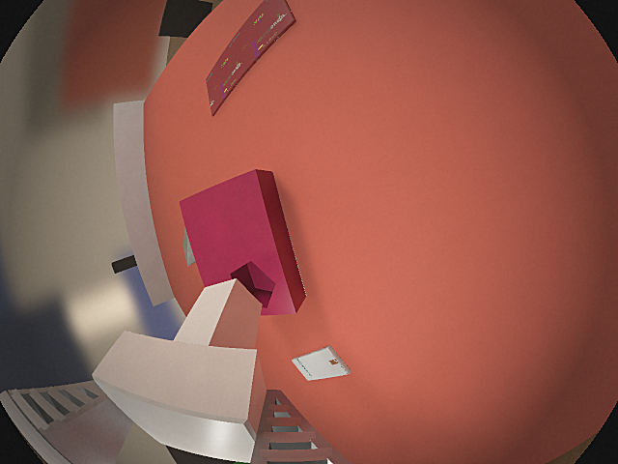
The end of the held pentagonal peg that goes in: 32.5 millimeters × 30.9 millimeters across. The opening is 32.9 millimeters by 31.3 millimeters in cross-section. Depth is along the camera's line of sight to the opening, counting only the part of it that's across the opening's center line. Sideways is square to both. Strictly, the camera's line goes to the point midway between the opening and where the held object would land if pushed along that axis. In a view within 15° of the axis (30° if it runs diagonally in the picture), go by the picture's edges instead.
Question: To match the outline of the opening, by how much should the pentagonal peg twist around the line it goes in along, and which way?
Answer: Anticlockwise, 16°.
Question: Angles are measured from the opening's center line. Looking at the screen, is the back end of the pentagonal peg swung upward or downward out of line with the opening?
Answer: downward
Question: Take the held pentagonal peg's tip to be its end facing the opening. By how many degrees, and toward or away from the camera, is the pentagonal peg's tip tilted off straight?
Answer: 10 degrees, away from the camera.
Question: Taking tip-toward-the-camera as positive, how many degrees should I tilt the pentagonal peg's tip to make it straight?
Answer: 10 degrees
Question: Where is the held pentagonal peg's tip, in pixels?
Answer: (231, 303)
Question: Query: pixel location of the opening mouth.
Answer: (251, 286)
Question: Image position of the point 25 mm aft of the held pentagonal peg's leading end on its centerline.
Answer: (219, 335)
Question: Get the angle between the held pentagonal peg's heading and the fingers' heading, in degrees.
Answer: 16°
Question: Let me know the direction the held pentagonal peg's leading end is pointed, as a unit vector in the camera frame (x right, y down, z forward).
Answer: [-0.07, -0.31, 0.95]
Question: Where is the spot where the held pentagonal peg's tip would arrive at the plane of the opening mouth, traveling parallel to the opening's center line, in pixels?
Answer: (252, 286)
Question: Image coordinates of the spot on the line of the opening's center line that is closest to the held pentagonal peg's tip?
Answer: (231, 303)
